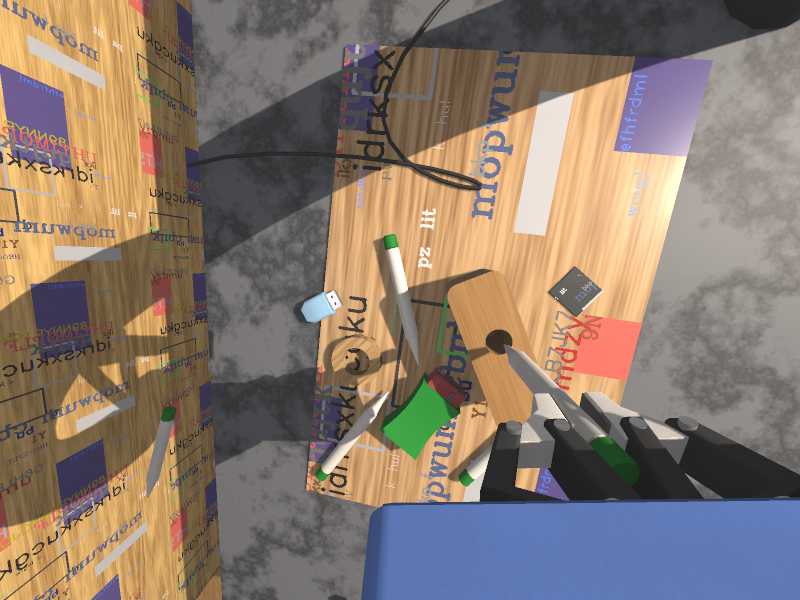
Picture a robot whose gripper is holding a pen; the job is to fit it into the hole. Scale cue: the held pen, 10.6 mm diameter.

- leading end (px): [504, 344]
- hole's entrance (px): [498, 342]
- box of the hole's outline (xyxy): [485, 329, 512, 354]
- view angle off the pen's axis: 26 degrees
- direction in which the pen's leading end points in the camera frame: [0.04, -0.21, 0.98]
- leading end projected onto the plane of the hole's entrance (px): [504, 344]
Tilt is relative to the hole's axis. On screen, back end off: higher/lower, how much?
Lower, 4°
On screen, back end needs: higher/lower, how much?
Higher, 4°
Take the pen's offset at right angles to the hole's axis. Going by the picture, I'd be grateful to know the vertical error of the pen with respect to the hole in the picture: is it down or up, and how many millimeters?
Down, 1.5 mm
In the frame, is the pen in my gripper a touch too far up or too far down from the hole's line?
down
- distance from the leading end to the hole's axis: 3.6 mm
